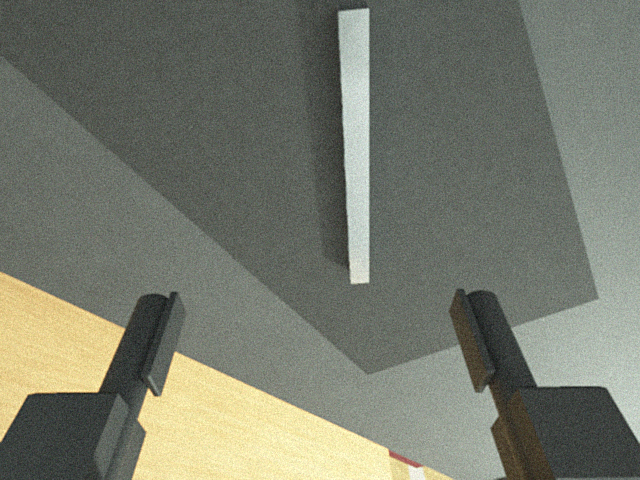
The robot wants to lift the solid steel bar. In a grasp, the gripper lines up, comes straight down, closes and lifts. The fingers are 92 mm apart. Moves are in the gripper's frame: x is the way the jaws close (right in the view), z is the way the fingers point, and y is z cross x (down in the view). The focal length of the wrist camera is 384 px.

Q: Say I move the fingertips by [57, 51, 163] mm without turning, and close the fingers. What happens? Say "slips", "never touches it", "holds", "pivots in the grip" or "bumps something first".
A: holds

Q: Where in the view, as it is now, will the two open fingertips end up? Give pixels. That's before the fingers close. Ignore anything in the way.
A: [331, 172] and [454, 171]

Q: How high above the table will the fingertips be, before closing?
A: 4 mm

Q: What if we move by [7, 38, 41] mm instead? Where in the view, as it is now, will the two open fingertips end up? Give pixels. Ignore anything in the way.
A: [237, 285] and [426, 283]

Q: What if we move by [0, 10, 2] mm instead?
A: [190, 315] and [444, 312]

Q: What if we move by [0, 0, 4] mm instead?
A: [186, 292] and [448, 289]

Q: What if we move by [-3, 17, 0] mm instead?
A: [186, 331] and [433, 329]

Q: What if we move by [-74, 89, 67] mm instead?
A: [126, 310] and [273, 308]
